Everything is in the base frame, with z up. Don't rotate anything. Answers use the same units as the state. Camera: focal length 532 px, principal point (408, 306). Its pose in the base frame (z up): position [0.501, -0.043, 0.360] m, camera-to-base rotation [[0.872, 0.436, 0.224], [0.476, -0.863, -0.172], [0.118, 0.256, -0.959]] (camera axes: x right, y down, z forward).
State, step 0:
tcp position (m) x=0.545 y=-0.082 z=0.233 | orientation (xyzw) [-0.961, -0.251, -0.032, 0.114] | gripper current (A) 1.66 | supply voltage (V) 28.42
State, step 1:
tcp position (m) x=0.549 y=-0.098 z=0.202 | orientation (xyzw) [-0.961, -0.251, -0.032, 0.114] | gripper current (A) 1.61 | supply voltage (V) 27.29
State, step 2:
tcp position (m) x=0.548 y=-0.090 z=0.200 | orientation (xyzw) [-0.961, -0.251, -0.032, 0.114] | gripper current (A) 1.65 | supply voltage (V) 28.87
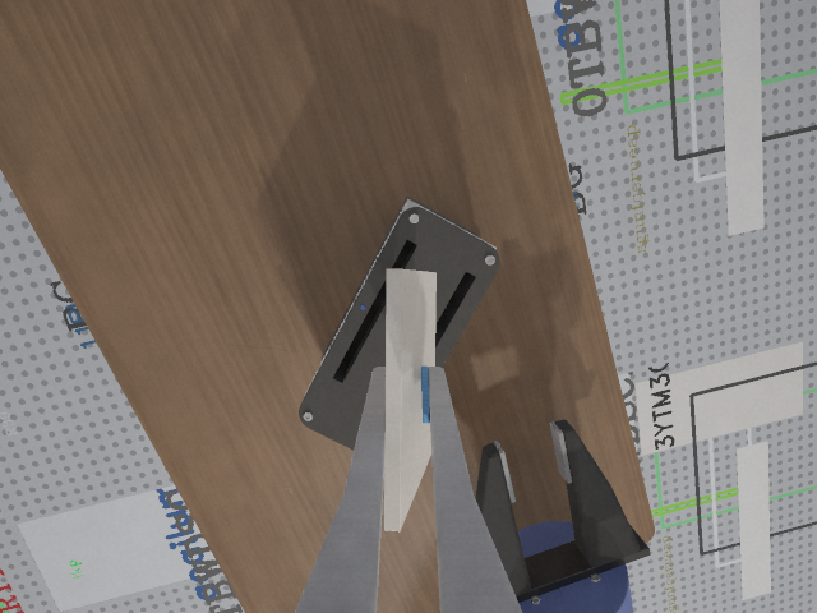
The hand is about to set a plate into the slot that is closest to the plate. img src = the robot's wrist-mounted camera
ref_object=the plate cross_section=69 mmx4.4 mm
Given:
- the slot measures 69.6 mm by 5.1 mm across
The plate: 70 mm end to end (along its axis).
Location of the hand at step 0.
x=0.545 y=-0.082 z=0.233
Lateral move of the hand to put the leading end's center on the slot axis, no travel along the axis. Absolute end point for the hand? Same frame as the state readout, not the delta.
x=0.550 y=-0.089 z=0.200
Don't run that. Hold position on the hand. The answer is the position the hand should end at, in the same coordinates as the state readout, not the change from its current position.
x=0.548 y=-0.090 z=0.200
